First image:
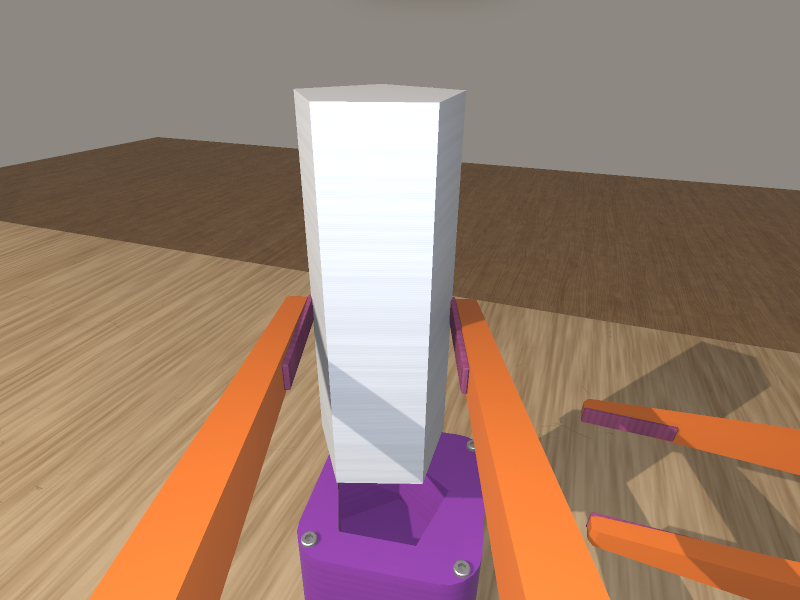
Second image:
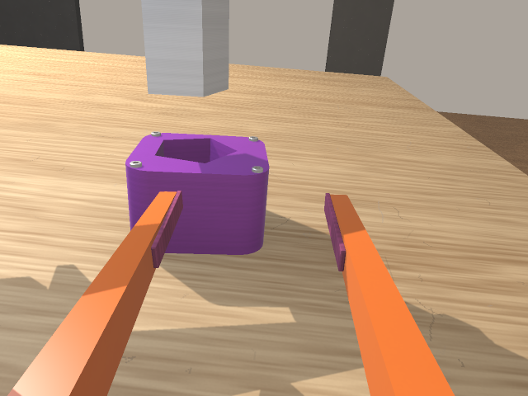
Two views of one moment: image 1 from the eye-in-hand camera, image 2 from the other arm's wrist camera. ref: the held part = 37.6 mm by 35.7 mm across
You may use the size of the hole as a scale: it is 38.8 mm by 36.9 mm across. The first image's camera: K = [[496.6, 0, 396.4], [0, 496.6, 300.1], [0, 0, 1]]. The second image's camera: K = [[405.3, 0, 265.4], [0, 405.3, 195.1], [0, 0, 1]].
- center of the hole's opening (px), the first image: (388, 495)
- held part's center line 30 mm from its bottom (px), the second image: (182, 16)
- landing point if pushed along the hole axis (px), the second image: (185, 147)
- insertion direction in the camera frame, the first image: [-0.01, 0.89, 0.45]
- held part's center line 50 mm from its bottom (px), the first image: (380, 291)
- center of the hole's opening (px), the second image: (194, 148)
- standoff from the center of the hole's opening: 27.5 mm
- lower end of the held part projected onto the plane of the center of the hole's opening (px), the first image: (382, 505)
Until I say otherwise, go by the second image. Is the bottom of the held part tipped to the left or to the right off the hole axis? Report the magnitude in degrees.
right, 1°
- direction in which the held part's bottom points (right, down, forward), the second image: [-0.04, 0.91, 0.41]
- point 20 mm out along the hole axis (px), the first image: (388, 450)
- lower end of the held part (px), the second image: (185, 89)
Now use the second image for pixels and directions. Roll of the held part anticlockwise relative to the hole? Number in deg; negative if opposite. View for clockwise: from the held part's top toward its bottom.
11
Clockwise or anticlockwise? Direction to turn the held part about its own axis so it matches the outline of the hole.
clockwise
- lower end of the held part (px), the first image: (382, 440)
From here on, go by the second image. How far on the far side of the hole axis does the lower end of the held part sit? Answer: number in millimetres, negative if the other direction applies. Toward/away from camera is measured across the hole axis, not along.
1.6
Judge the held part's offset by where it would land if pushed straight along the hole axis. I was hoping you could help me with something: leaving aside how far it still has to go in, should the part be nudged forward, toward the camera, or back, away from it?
forward
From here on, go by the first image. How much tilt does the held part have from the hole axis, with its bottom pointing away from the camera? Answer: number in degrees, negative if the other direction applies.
1
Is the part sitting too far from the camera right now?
No
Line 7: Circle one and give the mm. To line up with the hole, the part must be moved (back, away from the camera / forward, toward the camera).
Back, away from the camera, 4.0 mm
